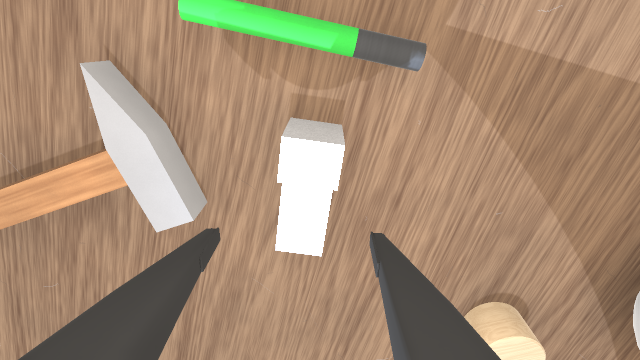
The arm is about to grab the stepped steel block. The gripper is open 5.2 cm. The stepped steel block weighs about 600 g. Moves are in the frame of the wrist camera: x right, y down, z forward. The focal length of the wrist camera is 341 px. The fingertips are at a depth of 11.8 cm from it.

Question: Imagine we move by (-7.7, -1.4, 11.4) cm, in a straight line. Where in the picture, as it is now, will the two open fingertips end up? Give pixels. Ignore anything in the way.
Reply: (155, 186) and (231, 188)

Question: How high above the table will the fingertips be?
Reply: 1.3 cm

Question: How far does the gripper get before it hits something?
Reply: About 12.1 cm

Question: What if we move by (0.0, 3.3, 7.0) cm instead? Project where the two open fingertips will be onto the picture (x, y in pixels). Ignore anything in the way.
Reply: (256, 274) and (351, 276)

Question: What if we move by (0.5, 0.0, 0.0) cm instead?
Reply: (235, 233) and (385, 237)

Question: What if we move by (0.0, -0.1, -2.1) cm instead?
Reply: (198, 240) and (380, 246)

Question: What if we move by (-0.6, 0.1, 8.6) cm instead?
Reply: (251, 212) and (338, 215)
